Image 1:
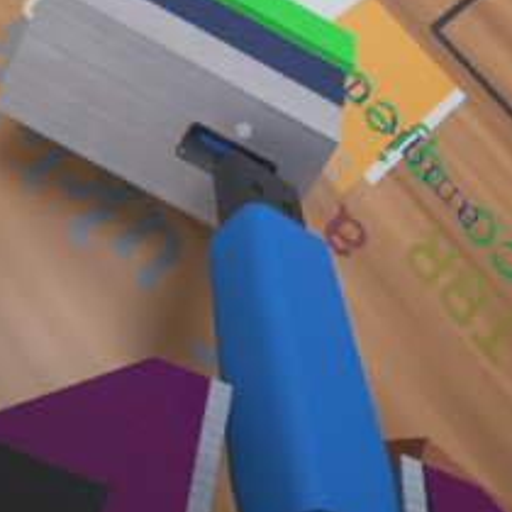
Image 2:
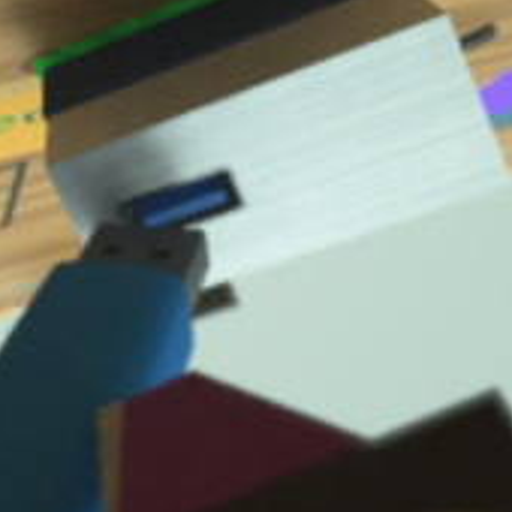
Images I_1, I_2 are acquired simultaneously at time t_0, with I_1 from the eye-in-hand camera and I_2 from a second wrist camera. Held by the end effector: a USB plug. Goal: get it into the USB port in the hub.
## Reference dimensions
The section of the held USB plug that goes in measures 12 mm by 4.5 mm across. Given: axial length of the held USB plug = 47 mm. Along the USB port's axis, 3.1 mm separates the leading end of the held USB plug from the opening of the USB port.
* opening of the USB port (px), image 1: [226, 160]
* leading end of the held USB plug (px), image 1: [254, 178]
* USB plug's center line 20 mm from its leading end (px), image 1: [277, 297]
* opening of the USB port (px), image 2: [182, 206]
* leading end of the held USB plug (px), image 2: [153, 243]
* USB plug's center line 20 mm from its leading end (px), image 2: [96, 356]
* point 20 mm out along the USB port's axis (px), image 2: [208, 316]
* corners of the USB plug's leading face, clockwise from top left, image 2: [97, 221], [205, 228], [211, 266], [104, 257]
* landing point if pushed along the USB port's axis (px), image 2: [150, 228]
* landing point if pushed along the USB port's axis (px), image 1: [257, 168]
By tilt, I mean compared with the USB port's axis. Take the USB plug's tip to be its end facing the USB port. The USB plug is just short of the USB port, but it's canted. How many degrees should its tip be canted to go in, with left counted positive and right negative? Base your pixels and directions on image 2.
+19.9°
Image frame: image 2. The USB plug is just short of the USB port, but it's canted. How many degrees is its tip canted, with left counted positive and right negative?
-19.9°
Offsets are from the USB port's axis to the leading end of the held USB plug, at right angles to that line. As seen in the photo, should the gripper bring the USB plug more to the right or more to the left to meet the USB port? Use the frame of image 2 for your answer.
It should bring it more to the right.
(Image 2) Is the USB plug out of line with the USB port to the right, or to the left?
left
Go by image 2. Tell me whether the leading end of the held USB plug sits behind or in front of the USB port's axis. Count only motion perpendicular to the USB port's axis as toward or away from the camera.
behind
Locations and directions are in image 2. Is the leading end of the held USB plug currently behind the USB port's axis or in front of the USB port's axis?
behind
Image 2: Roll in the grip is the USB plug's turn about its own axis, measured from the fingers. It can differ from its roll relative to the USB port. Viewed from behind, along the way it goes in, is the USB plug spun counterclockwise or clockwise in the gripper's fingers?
clockwise
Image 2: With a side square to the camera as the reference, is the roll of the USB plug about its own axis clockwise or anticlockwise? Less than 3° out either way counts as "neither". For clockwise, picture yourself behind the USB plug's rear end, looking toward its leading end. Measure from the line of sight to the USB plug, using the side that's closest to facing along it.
anticlockwise
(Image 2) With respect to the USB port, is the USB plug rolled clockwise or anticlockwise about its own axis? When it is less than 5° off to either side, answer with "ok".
clockwise
